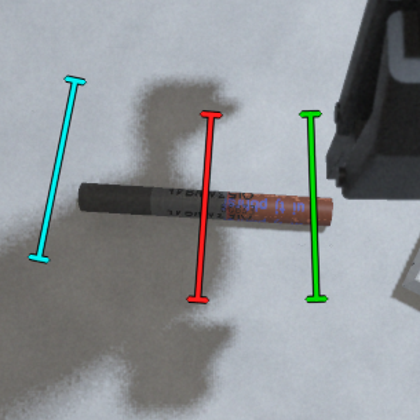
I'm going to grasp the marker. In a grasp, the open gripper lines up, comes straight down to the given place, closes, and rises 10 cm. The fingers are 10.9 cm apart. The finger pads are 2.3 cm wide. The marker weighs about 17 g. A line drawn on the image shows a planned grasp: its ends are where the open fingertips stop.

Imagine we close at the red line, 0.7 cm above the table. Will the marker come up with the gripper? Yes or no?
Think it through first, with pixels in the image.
Open fingertips: (197, 299) and (211, 114)
Way in: clear.
The fingers overlap it by 0.9 cm from their tips.
Width at the pads: 1.5 cm
Once gripped, the pads press on it head-on.
Weight: about 17 g
Center of mass: (205, 204), 0.1 cm horizontally from the middle of where it's gripped
The pads can hold that.
Answer: Yes
